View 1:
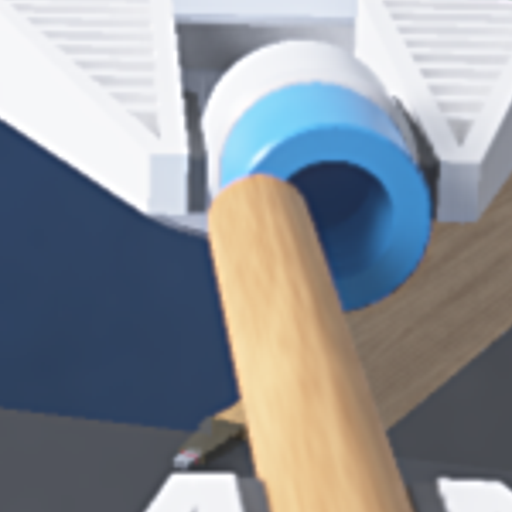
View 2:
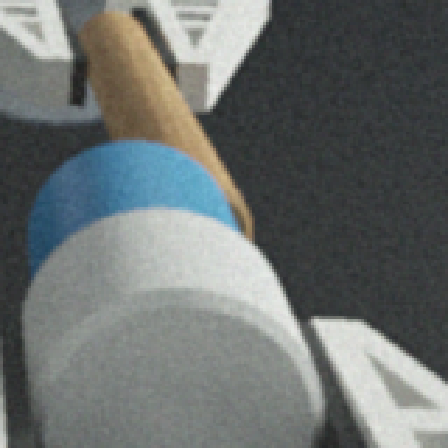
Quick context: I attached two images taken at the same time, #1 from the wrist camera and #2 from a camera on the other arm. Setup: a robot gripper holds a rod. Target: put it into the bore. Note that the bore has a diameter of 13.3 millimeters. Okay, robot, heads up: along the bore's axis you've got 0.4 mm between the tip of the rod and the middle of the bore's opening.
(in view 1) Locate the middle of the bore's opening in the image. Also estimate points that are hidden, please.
(331, 220)
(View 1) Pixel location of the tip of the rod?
(257, 219)
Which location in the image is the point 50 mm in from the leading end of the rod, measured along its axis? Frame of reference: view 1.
(318, 444)
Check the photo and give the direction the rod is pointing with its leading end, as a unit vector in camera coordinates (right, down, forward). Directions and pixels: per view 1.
[0.04, -0.27, 0.96]
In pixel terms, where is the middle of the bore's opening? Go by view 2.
(129, 234)
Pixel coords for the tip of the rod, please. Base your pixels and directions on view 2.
(203, 235)
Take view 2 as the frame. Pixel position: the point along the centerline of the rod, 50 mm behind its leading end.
(133, 91)
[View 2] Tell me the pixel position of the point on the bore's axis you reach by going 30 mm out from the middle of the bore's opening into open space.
(101, 125)
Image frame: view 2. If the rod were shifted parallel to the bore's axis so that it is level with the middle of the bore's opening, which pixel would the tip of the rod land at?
(204, 237)
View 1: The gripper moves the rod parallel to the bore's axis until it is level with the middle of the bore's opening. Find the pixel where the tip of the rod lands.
(257, 217)
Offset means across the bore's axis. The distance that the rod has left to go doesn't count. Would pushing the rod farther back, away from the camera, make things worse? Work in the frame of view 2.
Yes
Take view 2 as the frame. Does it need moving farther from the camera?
No.
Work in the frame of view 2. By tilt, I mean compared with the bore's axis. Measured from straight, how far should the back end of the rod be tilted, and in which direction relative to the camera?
2.8°, toward the camera
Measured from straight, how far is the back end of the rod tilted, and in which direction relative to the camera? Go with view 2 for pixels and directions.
2.8°, away from the camera
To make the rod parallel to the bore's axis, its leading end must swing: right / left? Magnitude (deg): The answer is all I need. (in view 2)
Left, 2.6°
